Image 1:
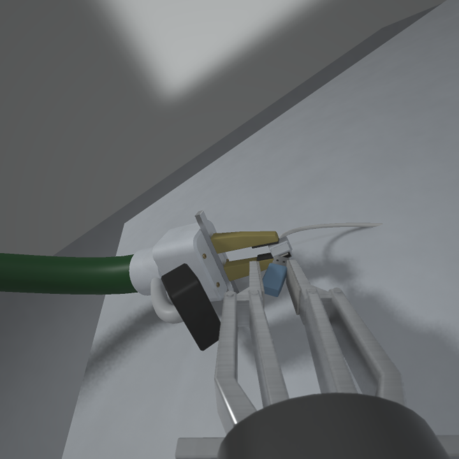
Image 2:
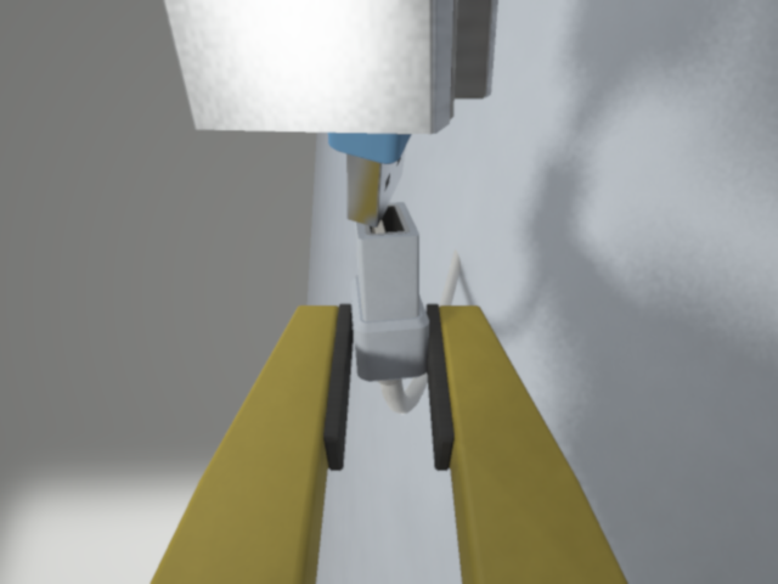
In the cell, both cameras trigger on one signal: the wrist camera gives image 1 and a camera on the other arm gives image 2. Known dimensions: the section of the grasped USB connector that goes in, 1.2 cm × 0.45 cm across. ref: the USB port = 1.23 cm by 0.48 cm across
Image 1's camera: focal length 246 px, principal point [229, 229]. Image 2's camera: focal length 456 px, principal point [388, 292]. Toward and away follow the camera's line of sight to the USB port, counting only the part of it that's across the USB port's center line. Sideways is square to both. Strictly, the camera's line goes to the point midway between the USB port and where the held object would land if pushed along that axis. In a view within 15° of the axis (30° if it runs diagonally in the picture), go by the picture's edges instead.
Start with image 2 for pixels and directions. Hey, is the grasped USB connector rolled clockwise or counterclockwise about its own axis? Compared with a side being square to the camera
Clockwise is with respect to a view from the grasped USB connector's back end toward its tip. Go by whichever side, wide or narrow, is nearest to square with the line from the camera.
clockwise

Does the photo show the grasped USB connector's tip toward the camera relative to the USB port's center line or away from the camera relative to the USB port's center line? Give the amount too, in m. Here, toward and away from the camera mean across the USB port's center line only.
toward, 0.0012 m

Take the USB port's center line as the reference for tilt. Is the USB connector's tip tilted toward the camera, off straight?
No.

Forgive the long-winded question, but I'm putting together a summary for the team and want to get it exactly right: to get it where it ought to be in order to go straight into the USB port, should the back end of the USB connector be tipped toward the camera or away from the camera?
Away

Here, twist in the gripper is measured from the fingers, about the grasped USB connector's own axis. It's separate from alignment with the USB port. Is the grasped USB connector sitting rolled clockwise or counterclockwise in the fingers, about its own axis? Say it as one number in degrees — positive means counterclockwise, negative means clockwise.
3

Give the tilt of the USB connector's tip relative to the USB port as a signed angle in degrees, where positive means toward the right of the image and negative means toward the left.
-4°

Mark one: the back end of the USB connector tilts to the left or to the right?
right

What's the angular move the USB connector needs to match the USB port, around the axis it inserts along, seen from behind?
24 degrees counterclockwise

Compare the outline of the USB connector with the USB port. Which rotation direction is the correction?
Counterclockwise

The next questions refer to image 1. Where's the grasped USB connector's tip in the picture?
[282, 258]

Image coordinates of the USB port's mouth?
[283, 256]

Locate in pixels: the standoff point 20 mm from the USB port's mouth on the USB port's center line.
[287, 269]

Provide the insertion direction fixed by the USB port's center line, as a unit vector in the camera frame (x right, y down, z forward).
[0.03, -0.39, 0.92]

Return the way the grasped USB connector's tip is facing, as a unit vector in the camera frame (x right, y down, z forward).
[0.42, -0.56, 0.71]

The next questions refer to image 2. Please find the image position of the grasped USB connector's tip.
[375, 196]

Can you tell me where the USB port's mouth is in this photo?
[383, 218]

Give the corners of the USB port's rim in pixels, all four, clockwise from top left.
[365, 207], [394, 205], [405, 231], [370, 234]

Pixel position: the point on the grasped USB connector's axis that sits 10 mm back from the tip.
[379, 138]

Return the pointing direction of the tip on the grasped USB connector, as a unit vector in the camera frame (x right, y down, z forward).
[-0.07, 0.57, 0.82]

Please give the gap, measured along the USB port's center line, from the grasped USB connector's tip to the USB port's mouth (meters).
0.0038 m

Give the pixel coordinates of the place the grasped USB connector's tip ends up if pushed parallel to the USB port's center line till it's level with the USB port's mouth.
[376, 221]

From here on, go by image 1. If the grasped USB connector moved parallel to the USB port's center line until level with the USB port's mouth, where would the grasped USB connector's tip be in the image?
[281, 256]
